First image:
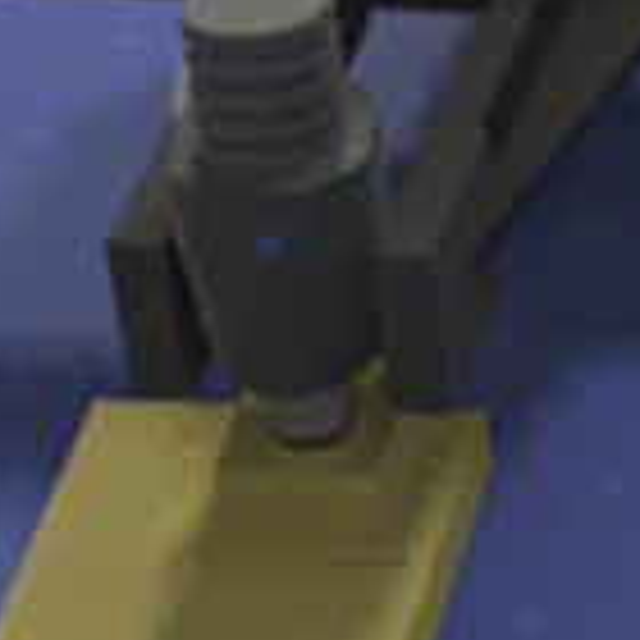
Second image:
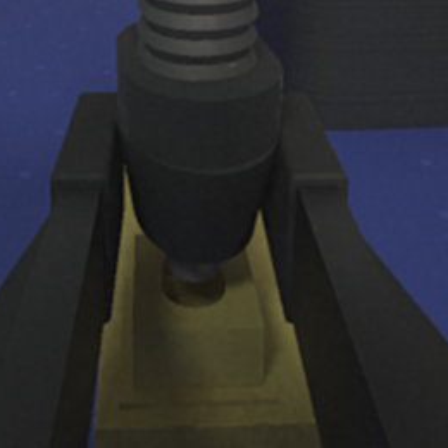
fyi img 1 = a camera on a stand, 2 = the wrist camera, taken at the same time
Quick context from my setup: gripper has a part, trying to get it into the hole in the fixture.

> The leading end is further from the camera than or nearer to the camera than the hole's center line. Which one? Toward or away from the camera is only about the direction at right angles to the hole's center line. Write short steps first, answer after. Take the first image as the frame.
The first image: leading end at (310, 410), hole at (317, 413)
The second image: leading end at (191, 253), hole at (193, 276)
Let g be the gap along the axis, d the offset away from the first image's camera, and s the offset to the right in the first image
s ≈ -0.7 mm
In the first image it looks 0.4 mm out along the axis: 0.83 g + 0.56 d = 0.4
In the second image it looks 3.2 mm out along the axis: 0.81 g - 0.55 d - 0.22 s = 3.2
Solving: g = 2.1 mm, d = -2.4 mm
=> nearer

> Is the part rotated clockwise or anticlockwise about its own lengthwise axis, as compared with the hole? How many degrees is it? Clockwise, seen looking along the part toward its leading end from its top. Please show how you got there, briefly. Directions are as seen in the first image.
Across its leading end, its midline runs from (273, 412) to (347, 407)
Matched to the hole, that would run from (274, 409) to (346, 410)
So it's rolled about 10° anticlockwise
=> 10° anticlockwise

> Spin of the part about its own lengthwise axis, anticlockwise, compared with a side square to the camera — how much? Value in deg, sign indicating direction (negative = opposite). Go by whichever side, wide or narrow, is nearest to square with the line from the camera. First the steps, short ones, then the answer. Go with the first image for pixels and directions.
Across its leading end, its midline runs from (273, 412) to (347, 407)
Square to the camera, that would run from (273, 414) to (347, 405)
So it's rolled about 8° clockwise
=> -8

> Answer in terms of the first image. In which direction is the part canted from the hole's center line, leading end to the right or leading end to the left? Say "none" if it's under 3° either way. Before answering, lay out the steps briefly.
Leading end at (310, 410)
30 mm back along its center line: (278, 168)
If it were straight, that would be at (273, 180)
The difference has a component of 6.2 px to the right
At about 9.46 px/mm, that's 6.2 / 9.46 = 0.7 mm
Its top leans asin(0.7 / 30) = 1° that way, so its leading end points to the left
=> none

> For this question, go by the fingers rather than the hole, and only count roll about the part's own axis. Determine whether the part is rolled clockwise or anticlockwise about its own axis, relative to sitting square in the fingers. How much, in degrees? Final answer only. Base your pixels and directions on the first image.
12° anticlockwise

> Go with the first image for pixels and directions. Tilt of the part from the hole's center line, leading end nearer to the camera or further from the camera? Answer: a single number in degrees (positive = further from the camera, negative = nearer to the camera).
-5

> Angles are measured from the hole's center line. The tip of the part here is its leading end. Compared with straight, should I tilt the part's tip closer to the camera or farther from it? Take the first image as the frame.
Farther from the camera.

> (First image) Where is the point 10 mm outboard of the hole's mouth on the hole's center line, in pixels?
(305, 338)

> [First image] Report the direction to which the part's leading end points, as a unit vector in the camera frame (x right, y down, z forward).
[0.03, 0.85, 0.52]

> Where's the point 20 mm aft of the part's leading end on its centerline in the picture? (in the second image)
(193, 141)

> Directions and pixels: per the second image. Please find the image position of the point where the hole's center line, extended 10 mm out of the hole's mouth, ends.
(193, 218)

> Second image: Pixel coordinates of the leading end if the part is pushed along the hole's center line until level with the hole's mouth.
(191, 266)

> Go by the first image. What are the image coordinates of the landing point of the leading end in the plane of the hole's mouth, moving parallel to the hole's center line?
(313, 426)

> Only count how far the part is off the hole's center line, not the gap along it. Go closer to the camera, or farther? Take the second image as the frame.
Closer.
